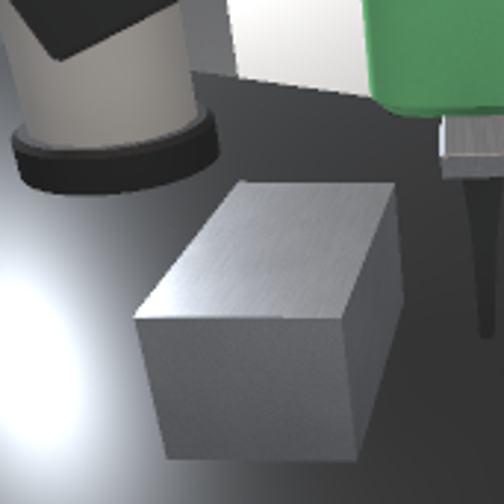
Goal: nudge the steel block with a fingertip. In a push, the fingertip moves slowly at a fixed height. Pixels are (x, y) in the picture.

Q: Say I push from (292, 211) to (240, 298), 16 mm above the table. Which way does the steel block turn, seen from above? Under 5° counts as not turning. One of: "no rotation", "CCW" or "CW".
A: CCW
